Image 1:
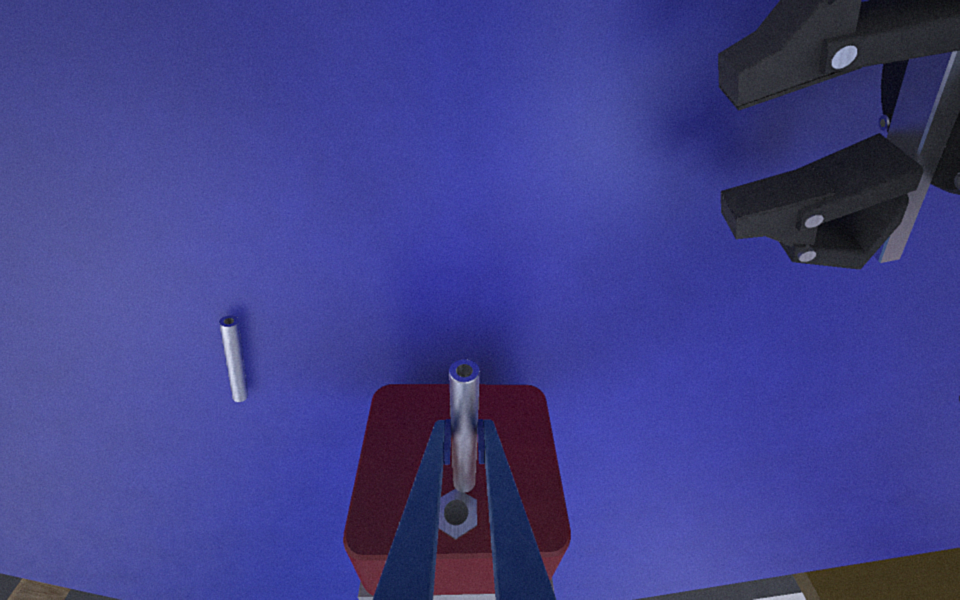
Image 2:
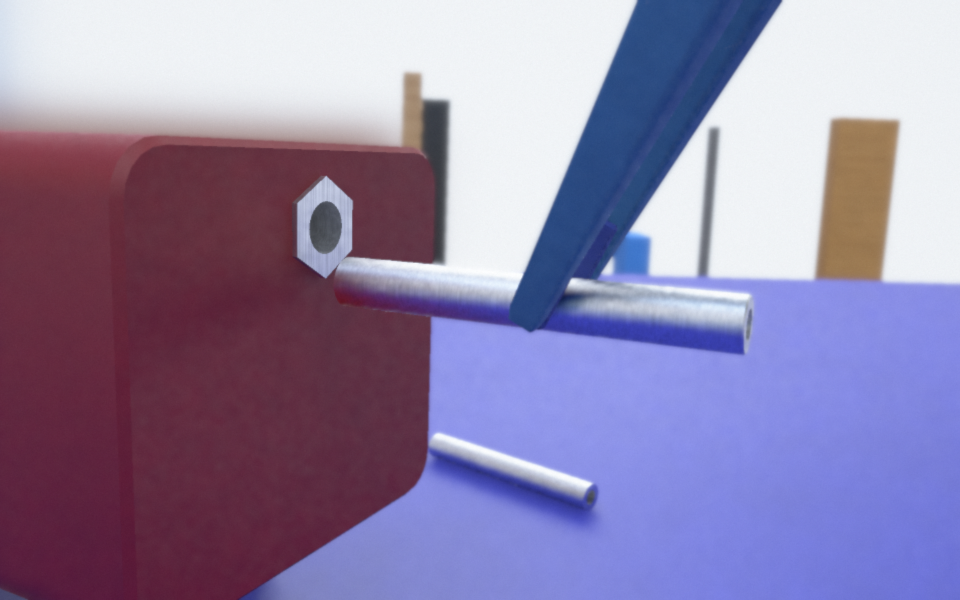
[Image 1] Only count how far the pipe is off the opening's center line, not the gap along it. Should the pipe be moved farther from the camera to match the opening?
No
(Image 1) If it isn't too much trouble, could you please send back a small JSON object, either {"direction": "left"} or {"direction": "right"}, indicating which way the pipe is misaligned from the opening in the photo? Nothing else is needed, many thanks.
{"direction": "right"}
